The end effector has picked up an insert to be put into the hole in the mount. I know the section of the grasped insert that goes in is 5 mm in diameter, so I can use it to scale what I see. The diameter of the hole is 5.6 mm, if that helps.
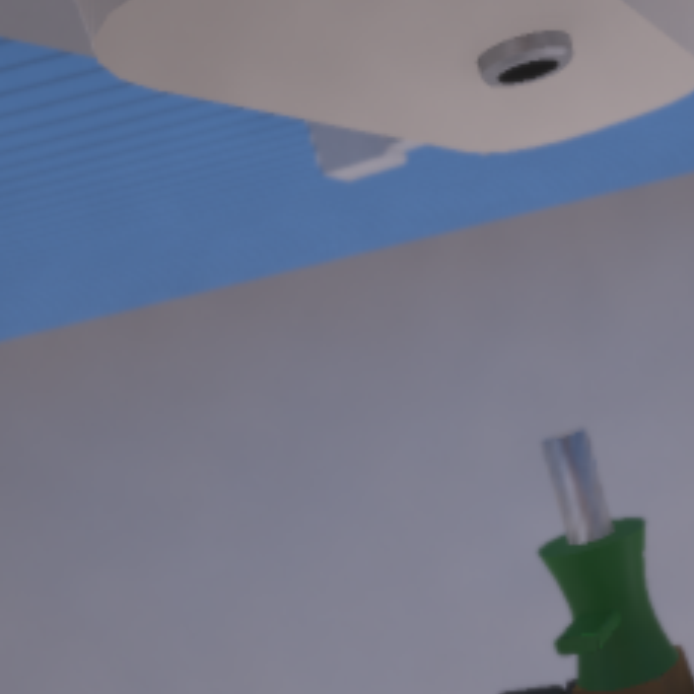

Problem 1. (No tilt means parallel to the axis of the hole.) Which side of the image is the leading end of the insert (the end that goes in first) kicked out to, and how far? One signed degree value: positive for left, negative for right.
4°
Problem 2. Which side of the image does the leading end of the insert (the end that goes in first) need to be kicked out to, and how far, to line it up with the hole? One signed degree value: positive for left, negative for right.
-4°
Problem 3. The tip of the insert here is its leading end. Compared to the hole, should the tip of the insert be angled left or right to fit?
Right.
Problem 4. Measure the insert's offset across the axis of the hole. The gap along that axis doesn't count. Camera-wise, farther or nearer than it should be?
Nearer
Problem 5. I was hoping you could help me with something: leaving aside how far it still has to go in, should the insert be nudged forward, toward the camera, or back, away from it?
back
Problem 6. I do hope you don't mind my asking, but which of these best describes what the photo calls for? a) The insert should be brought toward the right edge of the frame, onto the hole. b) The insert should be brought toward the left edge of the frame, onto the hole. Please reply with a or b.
a
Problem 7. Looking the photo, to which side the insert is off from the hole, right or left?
Left
